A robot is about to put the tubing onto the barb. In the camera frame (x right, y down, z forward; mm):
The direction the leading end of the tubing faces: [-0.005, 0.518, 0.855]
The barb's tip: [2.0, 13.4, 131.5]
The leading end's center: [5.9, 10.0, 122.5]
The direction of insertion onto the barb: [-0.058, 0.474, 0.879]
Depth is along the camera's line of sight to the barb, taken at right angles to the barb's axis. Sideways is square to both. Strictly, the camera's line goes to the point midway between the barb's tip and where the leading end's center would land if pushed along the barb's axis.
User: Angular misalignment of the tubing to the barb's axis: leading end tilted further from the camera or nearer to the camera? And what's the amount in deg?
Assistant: Nearer, 2°

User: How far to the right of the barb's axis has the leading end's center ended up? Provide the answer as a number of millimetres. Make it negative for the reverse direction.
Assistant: 3.5

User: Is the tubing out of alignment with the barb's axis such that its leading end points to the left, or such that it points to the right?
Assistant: Right

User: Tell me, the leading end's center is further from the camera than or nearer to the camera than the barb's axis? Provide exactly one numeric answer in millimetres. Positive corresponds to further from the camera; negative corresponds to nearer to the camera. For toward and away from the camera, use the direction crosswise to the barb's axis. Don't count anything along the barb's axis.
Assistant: -0.6
